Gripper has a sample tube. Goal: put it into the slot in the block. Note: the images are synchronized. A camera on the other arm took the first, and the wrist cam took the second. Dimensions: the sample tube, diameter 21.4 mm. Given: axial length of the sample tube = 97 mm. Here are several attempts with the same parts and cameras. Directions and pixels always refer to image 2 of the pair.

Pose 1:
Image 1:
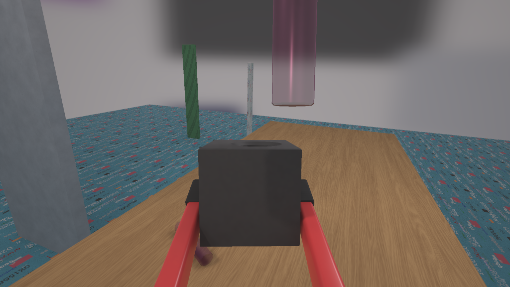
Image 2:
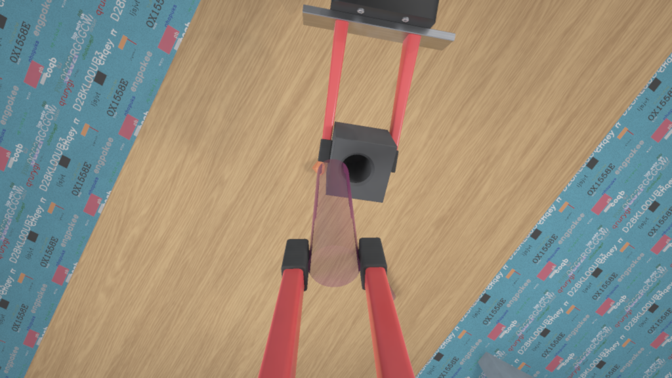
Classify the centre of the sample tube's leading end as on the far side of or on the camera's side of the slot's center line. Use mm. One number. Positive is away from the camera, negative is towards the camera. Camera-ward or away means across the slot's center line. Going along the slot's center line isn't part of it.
-8

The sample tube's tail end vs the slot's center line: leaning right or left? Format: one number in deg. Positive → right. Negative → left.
0
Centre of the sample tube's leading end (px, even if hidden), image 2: [332, 173]
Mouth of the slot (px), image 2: [356, 170]
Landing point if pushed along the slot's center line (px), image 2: [332, 162]
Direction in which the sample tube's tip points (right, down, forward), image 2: [-0.01, -0.44, 0.90]

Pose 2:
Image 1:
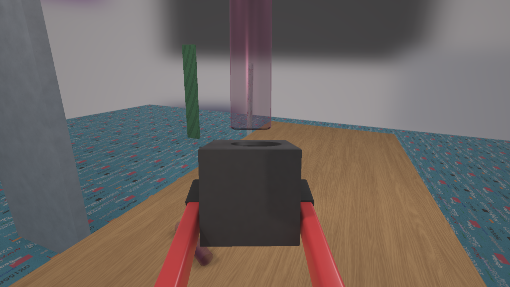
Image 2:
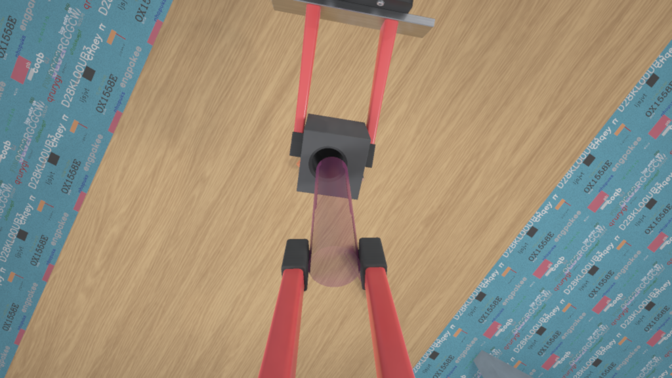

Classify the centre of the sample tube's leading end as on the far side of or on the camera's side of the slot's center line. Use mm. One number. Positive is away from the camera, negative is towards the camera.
2

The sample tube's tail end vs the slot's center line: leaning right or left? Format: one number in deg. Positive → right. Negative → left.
0
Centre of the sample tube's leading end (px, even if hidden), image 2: [331, 171]
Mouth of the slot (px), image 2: [328, 164]
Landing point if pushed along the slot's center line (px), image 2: [331, 166]
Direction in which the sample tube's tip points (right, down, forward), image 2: [-0.02, -0.45, 0.89]

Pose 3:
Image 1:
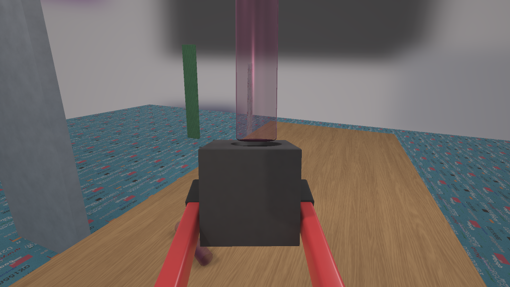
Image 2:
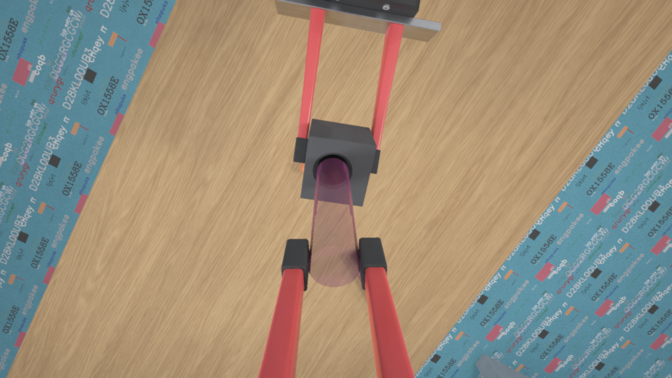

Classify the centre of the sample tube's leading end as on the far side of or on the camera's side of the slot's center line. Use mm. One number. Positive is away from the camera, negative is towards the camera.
0

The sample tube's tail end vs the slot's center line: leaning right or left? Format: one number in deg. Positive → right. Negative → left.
0
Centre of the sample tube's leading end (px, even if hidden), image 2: [332, 172]
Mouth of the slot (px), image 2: [332, 171]
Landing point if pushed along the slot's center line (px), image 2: [332, 171]
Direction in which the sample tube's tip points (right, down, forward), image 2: [-0.02, -0.44, 0.90]

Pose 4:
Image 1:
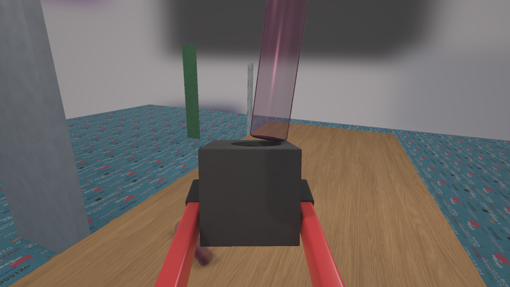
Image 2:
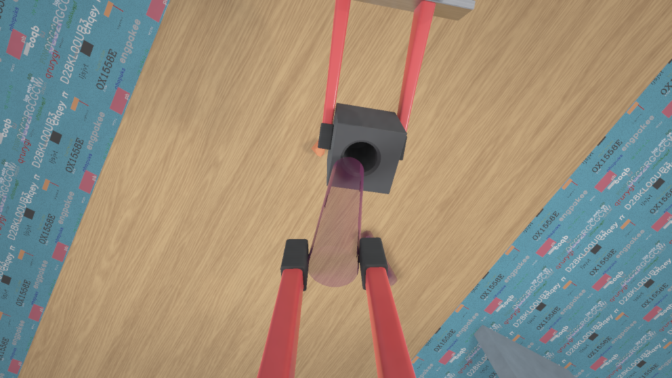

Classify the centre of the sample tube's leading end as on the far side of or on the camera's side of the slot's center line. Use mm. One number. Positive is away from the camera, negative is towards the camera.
7

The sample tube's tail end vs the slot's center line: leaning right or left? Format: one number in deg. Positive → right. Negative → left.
-6
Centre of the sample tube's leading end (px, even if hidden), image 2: [348, 171]
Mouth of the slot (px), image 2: [360, 159]
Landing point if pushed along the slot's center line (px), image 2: [347, 169]
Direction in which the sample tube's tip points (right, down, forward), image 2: [0.10, -0.45, 0.89]
